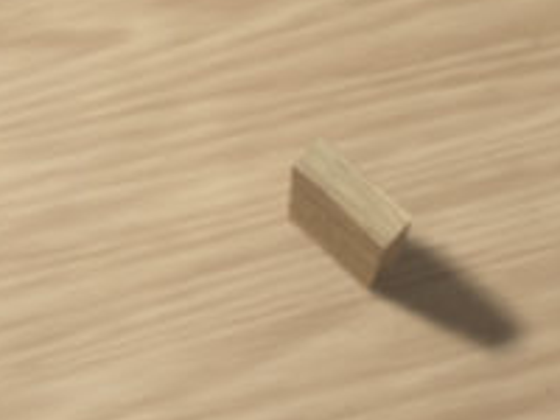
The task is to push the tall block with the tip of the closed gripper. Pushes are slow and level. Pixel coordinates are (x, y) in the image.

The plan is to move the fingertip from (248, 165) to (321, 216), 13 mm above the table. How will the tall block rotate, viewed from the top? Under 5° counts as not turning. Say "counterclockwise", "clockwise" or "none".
none
